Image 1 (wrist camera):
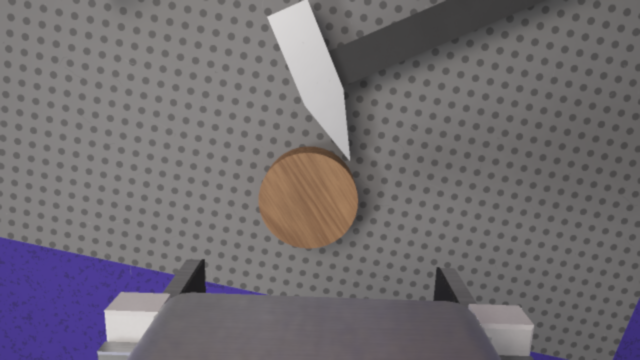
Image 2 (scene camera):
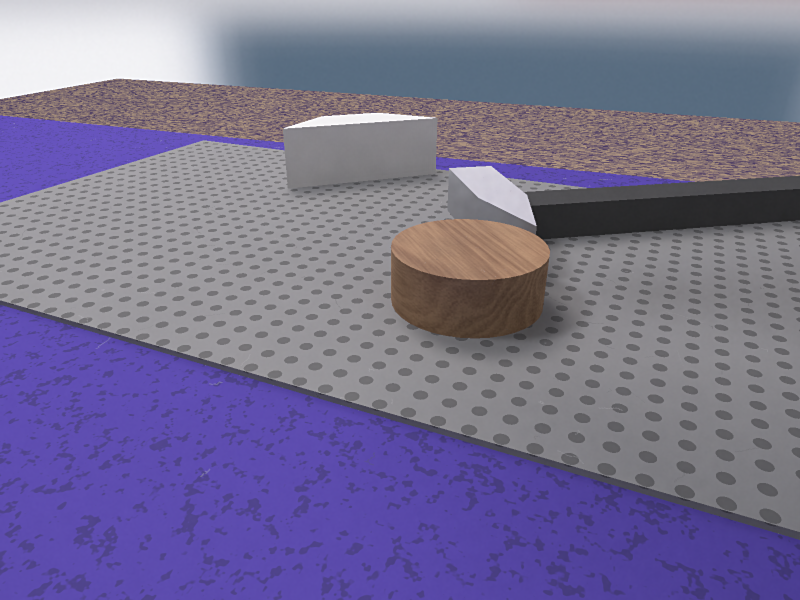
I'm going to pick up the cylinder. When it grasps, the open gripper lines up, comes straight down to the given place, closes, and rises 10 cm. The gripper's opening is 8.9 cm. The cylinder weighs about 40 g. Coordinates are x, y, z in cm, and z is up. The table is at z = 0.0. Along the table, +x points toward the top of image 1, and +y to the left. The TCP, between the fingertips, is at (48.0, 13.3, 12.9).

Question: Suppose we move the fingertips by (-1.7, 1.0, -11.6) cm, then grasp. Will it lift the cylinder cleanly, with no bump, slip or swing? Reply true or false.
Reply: true

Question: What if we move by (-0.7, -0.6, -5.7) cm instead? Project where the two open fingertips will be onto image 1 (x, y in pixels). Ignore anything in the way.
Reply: (245, 247) and (419, 252)

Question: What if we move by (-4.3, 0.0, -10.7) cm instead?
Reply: (252, 269) and (392, 274)
